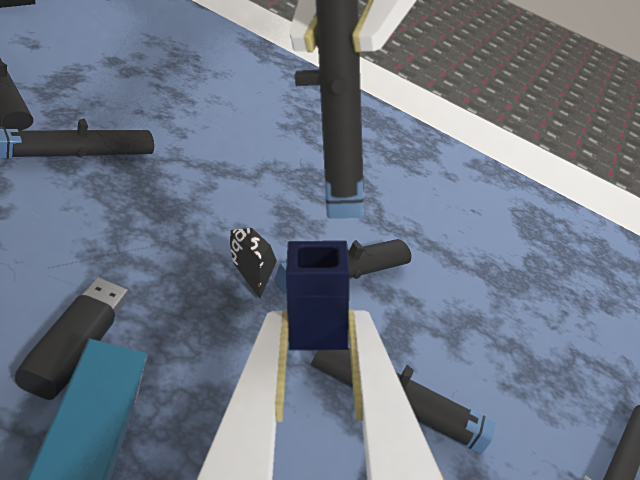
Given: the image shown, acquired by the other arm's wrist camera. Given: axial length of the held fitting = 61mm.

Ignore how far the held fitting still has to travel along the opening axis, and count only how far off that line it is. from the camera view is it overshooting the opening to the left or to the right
to the right
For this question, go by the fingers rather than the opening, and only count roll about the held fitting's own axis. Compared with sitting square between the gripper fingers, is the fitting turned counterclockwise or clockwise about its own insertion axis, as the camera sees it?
Counterclockwise
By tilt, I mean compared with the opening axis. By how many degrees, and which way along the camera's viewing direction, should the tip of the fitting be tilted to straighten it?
7° away from the camera
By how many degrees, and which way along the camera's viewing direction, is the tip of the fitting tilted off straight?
7° toward the camera
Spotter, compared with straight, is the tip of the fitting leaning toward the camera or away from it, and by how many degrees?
Toward the camera, 7°
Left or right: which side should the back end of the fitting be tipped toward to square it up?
Right
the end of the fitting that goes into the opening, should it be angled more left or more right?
left
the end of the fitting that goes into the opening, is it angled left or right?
right
